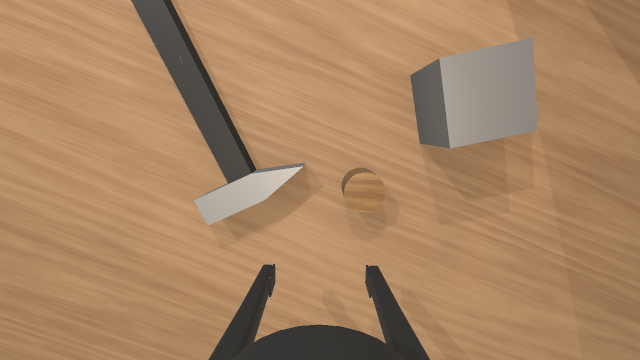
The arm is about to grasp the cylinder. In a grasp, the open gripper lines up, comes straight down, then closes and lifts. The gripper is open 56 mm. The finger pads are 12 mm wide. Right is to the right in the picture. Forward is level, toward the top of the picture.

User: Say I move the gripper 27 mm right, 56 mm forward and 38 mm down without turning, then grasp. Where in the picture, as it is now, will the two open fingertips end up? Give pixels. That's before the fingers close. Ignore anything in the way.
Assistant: [319, 173] and [397, 174]

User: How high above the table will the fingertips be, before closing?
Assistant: 14 mm

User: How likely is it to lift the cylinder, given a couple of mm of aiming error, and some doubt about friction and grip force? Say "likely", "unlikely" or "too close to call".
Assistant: too close to call
